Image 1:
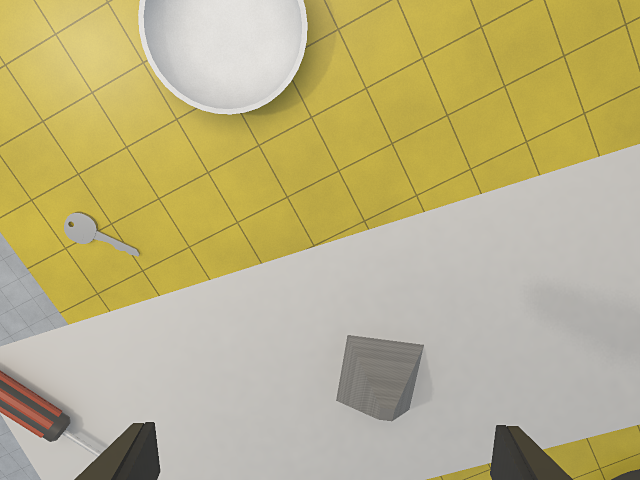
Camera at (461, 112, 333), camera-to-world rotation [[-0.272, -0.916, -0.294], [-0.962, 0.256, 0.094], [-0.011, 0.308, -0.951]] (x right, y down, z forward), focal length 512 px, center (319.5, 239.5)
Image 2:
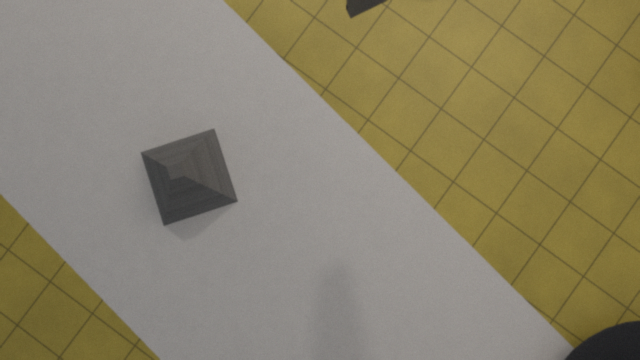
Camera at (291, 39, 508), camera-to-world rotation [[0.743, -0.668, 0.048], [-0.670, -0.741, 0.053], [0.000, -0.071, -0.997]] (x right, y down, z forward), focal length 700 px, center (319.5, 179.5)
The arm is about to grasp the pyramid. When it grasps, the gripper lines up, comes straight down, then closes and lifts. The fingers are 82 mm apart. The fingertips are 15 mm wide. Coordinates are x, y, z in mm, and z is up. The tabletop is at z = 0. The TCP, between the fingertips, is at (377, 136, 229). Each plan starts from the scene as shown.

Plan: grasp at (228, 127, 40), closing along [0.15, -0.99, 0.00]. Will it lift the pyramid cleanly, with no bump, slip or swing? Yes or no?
No

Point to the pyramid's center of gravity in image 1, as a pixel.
(381, 384)

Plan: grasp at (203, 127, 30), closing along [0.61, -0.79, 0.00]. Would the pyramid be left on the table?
Yes.
